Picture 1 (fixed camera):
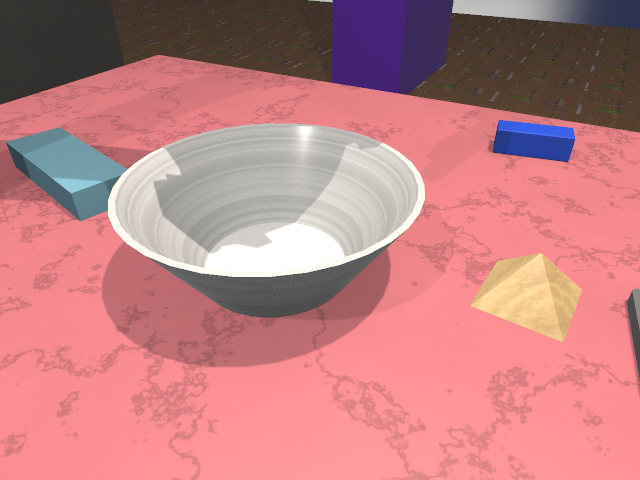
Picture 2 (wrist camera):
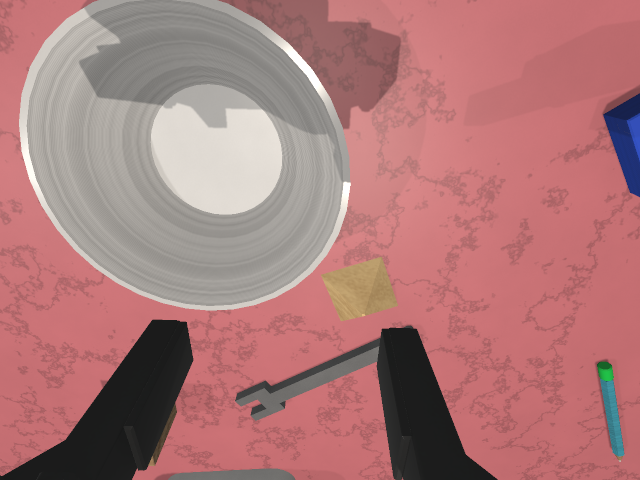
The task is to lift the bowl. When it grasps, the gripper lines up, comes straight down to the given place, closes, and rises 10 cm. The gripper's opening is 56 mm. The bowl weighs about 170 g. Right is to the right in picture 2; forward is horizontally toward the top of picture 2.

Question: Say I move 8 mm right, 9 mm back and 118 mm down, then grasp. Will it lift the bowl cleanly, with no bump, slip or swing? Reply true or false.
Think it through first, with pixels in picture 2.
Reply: Open fingertips: (271, 212) and (366, 215)
Their height above the table: 35 mm
Way in: clear.
The fingers overlap it by 22 mm from their tips.
Width at the pads: 24 mm
Once gripped, the pads press on it about 25° from head-on.
Weight: about 170 g
Center of mass: (207, 163), 73 mm horizontally from the middle of where it's gripped
That's more twist than the pads can resist.
Answer: false
